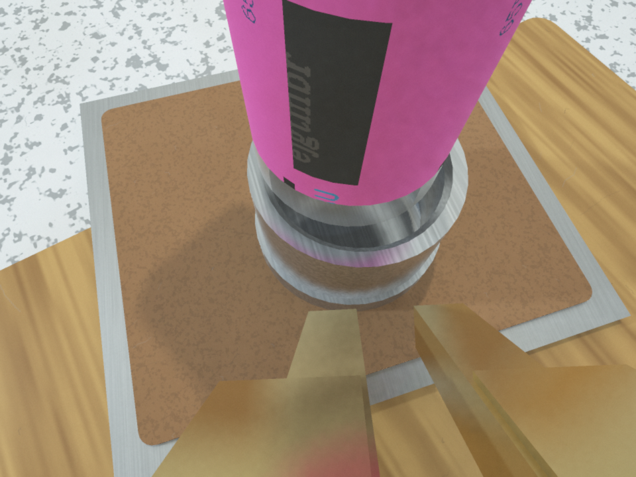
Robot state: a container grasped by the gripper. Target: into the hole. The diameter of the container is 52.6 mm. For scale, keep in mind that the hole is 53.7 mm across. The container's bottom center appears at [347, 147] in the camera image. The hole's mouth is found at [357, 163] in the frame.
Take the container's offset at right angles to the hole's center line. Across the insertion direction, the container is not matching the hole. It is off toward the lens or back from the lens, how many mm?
Back from the lens, 1.0 mm.
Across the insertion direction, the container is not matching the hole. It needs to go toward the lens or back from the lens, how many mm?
Toward the lens, 1.0 mm.
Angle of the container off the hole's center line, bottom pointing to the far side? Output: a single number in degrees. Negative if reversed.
0
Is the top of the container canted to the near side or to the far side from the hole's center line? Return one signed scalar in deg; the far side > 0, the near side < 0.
0
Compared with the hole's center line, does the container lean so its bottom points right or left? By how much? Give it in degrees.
0°
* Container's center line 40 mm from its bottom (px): [364, 24]
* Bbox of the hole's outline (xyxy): [269, 95, 446, 244]
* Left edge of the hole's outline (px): [270, 151]
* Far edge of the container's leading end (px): [357, 84]
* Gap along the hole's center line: 5.7 mm
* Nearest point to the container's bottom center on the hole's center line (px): [359, 152]
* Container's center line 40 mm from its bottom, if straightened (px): [363, 23]
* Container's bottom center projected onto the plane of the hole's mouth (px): [346, 158]
